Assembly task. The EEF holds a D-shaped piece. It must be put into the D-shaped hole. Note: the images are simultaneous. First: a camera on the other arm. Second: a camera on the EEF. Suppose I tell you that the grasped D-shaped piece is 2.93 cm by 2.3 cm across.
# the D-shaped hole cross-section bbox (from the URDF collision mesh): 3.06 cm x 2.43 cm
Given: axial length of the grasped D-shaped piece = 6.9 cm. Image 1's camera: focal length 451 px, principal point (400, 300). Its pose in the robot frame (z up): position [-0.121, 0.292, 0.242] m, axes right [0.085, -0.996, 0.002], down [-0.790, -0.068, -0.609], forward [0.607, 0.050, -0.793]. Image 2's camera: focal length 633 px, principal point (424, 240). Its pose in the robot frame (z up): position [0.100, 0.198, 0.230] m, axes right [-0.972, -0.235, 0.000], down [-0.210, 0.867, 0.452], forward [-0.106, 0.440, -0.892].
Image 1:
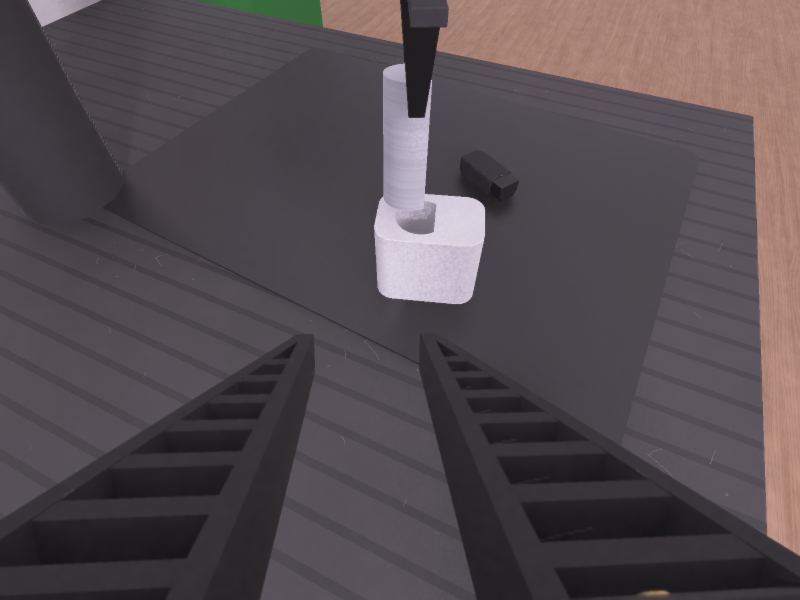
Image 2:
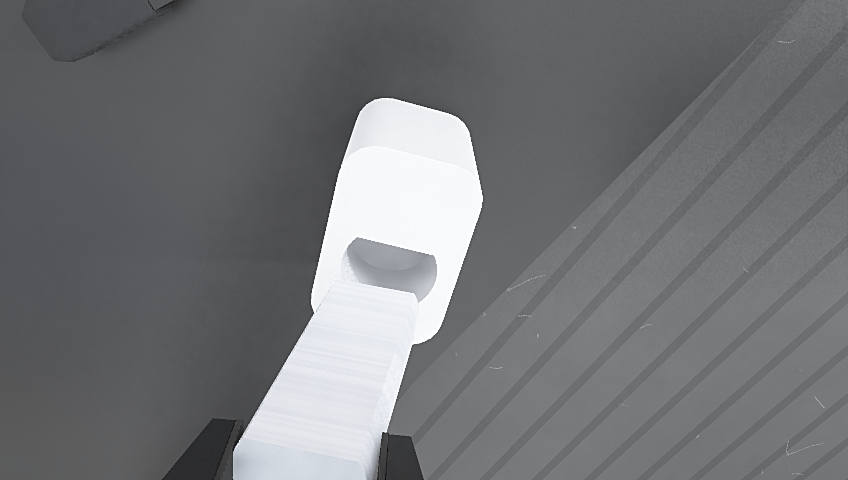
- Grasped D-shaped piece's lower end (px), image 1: (408, 197)
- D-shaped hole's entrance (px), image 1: (420, 216)
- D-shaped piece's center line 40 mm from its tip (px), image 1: (410, 131)
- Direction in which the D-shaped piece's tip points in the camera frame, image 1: [-0.02, 0.72, 0.69]
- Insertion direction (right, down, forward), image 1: [0.00, 0.61, 0.79]
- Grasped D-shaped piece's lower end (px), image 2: (372, 309)
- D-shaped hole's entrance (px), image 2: (389, 270)
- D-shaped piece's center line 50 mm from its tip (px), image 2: (324, 419)
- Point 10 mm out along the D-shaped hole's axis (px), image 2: (387, 287)
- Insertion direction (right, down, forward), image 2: [0.00, -0.45, 0.89]
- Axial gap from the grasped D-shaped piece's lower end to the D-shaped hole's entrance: 12.0 mm
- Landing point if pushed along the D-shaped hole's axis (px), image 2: (375, 289)
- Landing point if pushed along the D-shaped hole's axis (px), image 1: (407, 212)

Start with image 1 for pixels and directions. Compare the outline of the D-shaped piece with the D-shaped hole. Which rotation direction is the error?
Counterclockwise

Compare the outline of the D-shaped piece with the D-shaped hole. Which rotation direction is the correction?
Clockwise

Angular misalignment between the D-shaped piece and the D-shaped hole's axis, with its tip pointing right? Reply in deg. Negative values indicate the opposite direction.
-1

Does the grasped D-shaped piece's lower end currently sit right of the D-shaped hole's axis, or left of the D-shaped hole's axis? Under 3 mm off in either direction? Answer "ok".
Left

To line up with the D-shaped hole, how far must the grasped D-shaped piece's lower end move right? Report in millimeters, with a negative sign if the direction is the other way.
7.7

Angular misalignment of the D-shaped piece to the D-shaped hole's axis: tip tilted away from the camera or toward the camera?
Toward

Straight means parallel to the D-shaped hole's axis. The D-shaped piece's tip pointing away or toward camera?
toward

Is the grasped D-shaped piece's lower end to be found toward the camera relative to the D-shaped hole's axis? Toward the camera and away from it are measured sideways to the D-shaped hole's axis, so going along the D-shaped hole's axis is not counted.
No

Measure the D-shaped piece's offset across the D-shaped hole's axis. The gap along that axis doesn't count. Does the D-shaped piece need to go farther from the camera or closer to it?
Closer to the camera, by 3.3 mm.

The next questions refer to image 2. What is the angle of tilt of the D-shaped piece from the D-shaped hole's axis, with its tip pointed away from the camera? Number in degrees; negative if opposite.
1
